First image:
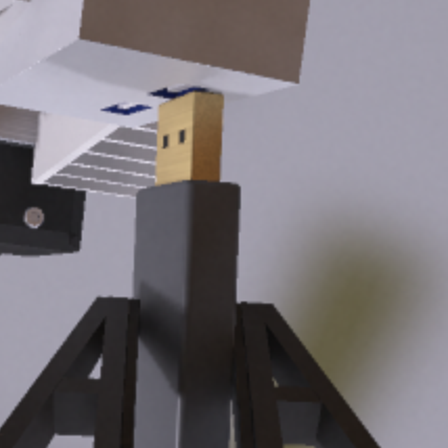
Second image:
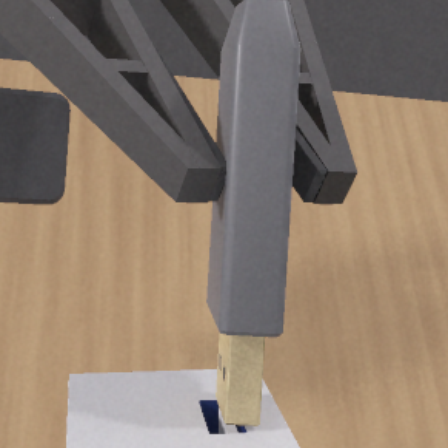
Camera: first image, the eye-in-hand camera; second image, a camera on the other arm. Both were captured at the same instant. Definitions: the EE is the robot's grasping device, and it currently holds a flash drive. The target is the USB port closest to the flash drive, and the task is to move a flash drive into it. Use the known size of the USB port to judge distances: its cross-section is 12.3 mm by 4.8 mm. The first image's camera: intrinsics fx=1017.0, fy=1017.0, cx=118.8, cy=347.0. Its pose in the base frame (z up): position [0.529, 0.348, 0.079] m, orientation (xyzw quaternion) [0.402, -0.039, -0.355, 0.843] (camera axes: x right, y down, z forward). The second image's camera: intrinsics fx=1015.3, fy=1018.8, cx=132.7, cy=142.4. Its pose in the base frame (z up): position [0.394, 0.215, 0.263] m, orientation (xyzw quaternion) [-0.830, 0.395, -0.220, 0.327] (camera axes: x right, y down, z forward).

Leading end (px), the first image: (190, 99)
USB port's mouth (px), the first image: (177, 92)
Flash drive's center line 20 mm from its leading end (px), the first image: (184, 244)
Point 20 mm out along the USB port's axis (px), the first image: (159, 237)
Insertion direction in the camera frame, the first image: [0.12, -0.99, -0.07]
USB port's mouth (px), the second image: (221, 416)
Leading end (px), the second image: (236, 411)
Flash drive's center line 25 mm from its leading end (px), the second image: (248, 221)
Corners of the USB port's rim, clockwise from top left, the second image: (198, 400), (233, 399), (247, 433), (209, 434)
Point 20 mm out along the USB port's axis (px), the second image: (220, 265)
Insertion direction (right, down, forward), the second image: [0.02, 1.00, 0.09]
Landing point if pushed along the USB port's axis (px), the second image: (236, 415)
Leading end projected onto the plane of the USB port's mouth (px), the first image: (190, 94)
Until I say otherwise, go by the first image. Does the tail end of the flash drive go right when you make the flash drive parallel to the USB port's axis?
No
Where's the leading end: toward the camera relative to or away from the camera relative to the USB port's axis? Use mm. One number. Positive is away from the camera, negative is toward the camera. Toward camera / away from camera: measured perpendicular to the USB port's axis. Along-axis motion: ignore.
1
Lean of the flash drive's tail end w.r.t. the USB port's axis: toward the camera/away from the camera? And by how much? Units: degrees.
1 degree toward
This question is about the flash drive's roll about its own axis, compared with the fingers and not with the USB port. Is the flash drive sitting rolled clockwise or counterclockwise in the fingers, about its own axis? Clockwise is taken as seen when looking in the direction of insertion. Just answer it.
Clockwise
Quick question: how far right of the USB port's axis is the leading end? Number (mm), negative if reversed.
2
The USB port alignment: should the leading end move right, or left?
Left
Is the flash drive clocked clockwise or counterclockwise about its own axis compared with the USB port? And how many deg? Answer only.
2 degrees clockwise
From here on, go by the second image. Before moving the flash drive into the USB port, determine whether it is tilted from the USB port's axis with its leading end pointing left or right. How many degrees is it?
4 degrees left
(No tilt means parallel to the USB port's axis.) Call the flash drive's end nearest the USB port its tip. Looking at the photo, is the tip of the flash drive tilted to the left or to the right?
To the left.
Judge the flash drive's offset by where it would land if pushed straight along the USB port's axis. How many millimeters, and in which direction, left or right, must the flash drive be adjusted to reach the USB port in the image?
2 mm, left
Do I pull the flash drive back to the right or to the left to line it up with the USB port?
left
